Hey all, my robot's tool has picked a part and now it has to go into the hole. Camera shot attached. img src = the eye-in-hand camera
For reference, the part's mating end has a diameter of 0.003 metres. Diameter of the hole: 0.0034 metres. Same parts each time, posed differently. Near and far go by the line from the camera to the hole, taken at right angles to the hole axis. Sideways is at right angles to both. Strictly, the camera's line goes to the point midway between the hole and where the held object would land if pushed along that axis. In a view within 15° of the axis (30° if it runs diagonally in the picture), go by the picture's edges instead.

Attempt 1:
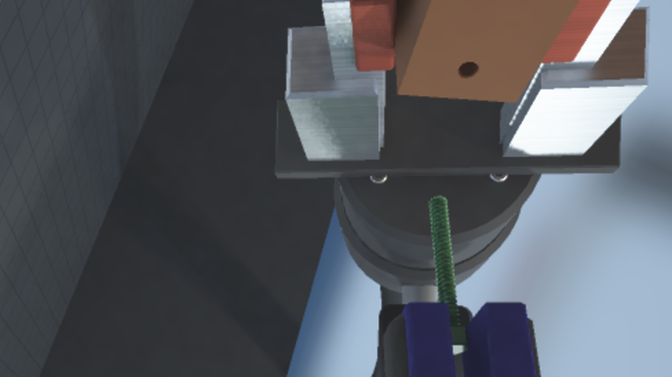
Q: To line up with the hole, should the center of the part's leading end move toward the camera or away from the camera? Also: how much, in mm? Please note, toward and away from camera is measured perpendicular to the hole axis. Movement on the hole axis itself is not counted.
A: toward, 0.2 mm

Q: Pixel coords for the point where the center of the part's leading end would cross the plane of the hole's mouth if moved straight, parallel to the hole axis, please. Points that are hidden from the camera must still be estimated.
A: (427, 80)

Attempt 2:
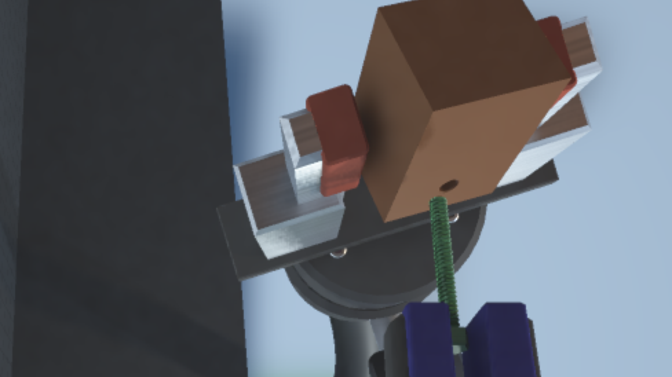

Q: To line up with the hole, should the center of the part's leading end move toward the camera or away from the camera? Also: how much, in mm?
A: away, 6.7 mm

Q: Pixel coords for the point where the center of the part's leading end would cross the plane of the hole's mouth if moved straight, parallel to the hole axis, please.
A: (427, 179)

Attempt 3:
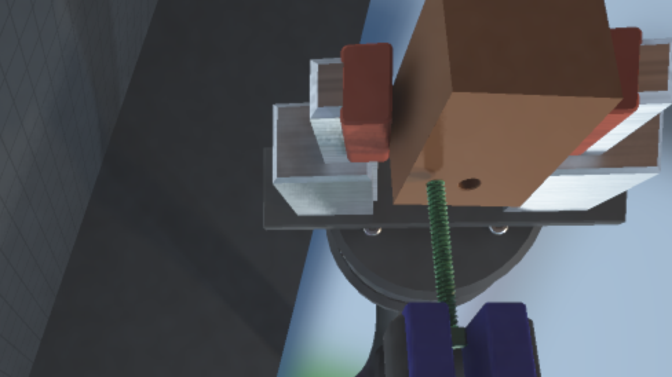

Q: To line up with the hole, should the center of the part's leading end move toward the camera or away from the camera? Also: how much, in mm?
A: away, 4.7 mm

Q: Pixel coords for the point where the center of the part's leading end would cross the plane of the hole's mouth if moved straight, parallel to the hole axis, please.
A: (434, 176)

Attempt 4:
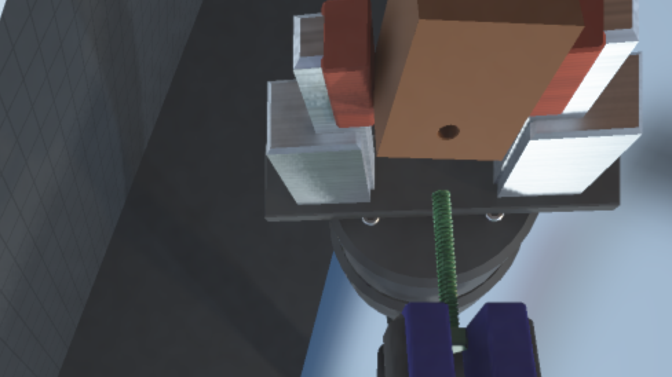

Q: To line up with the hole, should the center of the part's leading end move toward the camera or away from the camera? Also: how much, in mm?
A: 0.0 mm

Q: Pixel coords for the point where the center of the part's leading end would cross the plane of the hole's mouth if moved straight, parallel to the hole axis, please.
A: (434, 135)
